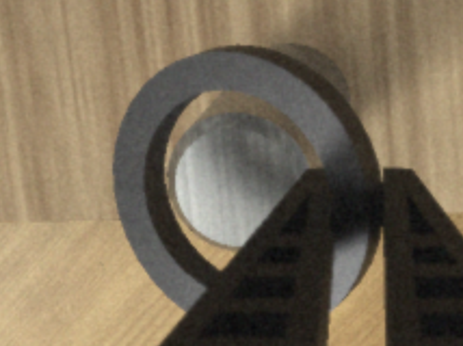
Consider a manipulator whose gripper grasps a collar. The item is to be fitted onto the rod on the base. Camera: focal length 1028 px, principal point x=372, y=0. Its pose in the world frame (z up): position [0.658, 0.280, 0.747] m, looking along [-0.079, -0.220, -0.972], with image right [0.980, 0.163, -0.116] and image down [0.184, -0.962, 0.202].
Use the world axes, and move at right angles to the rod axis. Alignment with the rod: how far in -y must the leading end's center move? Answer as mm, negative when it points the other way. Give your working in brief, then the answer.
Move right ≈ -6.8 mm, along [0.99, 0.16, 0.00]
Move down in the image ≈ 7.4 mm, along [0.16, -0.99, 0.00]
y: -6.8 × 0.16 + 7.4 × -0.99 = -8.4 mm
Answer: 8.4
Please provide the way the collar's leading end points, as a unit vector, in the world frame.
[0.29, 0.00, -0.96]
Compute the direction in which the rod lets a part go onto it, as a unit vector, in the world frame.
[0.00, 0.00, -1.00]
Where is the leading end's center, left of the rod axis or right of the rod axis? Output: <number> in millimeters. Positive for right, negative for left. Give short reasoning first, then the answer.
Leading end at x=253, y=185, rod at x=236, y=188
Gap along the axis ≈ 16.3 mm
Pushed straight on, it lands at x=276, y=146
Its miss has a component of 41.5 px right
Scale that way ≈ 6.09 px/mm
Offset = 41.5 / 6.09 = 6.8 mm
Answer: 6.8
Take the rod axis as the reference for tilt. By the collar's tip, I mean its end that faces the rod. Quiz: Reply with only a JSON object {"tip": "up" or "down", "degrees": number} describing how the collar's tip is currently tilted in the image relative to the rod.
{"tip": "down", "degrees": 3}
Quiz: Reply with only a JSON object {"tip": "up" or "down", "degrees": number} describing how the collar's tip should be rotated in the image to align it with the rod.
{"tip": "up", "degrees": 3}
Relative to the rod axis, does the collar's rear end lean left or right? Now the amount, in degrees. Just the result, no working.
17° left
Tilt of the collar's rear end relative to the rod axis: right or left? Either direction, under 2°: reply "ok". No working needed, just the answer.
left
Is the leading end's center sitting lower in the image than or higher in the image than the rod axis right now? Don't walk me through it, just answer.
higher
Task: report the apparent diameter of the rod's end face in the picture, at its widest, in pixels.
126
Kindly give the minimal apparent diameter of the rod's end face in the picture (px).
115
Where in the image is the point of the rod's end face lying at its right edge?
x=298, y=190
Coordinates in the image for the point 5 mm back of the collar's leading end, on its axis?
x=235, y=195
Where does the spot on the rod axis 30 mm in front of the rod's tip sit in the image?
x=181, y=273
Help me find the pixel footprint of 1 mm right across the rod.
6.0
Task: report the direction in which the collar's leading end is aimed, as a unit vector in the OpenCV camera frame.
[0.39, -0.14, 0.91]
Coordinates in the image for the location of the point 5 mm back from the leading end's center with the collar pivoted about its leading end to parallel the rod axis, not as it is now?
x=245, y=198
